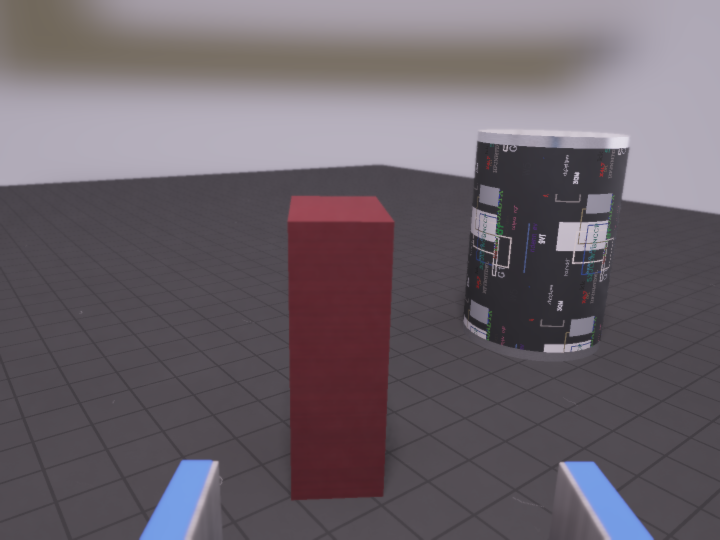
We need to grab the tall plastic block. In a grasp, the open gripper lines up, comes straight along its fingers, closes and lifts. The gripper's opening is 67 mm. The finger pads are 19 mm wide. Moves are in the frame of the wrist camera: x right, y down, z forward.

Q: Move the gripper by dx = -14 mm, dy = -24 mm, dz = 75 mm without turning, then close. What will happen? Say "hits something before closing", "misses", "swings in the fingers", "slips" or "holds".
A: holds

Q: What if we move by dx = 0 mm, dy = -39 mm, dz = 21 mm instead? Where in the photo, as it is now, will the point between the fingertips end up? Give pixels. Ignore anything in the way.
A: (384, 302)

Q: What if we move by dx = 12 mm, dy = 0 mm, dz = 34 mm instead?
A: (426, 447)
